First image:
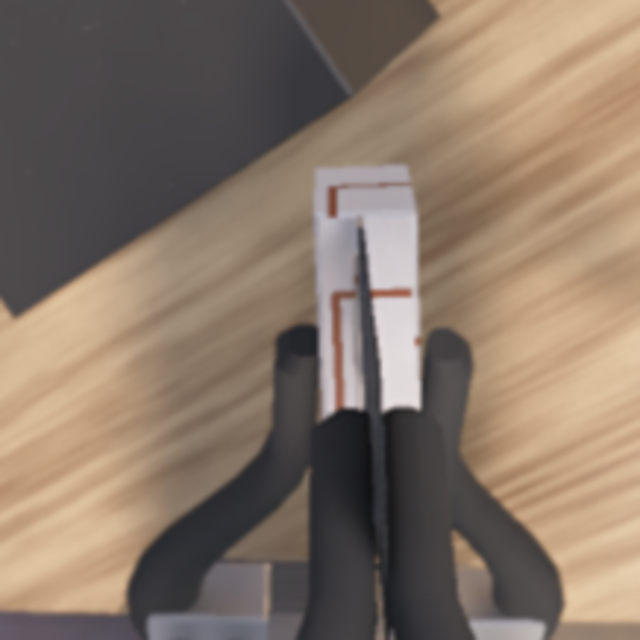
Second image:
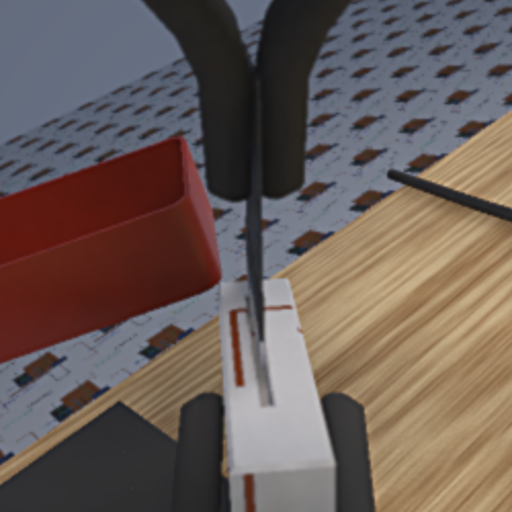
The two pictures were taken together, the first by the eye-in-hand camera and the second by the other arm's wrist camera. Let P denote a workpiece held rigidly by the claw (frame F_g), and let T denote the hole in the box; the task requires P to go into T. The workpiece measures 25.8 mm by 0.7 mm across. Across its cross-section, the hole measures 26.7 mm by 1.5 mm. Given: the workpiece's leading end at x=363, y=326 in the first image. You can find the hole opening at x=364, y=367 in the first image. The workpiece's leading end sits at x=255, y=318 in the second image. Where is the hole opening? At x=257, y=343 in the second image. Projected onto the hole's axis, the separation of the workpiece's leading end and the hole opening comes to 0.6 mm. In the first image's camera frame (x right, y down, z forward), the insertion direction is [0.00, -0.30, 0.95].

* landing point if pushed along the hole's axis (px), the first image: x=363, y=324
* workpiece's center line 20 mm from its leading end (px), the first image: x=373, y=418
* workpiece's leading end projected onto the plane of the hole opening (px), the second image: x=255, y=322
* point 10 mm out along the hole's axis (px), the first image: x=366, y=413
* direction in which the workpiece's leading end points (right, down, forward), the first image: [-0.02, -0.28, 0.96]
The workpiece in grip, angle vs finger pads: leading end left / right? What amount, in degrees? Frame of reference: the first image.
1.9° left
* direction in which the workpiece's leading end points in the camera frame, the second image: [0.01, 0.93, 0.38]
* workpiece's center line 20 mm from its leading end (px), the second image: x=252, y=179
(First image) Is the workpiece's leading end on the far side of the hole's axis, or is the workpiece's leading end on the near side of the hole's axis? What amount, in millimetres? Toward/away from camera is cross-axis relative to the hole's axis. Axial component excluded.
5 mm to the near side
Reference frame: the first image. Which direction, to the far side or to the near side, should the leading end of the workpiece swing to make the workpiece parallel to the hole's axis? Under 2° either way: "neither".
neither
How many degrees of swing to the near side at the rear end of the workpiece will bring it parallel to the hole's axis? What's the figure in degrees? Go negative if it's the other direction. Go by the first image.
-1.1
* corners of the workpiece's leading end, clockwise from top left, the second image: x=246, y=278, x=251, y=278, x=265, y=368, x=259, y=369
